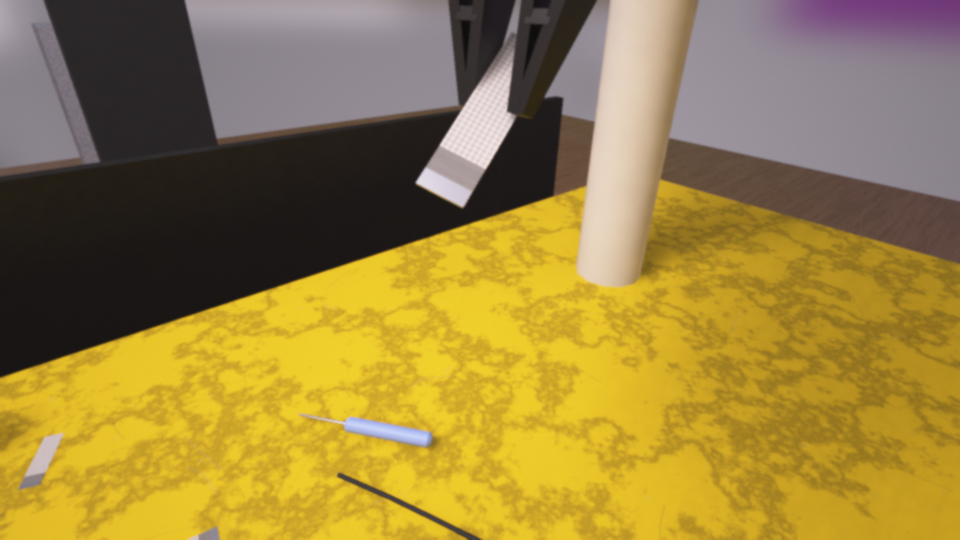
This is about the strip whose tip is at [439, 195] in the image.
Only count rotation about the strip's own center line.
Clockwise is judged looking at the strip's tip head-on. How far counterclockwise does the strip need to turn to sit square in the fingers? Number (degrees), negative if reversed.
27
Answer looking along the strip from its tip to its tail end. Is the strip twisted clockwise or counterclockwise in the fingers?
Clockwise
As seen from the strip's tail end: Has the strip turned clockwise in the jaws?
No
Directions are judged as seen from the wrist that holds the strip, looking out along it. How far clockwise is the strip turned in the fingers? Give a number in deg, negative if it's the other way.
-27
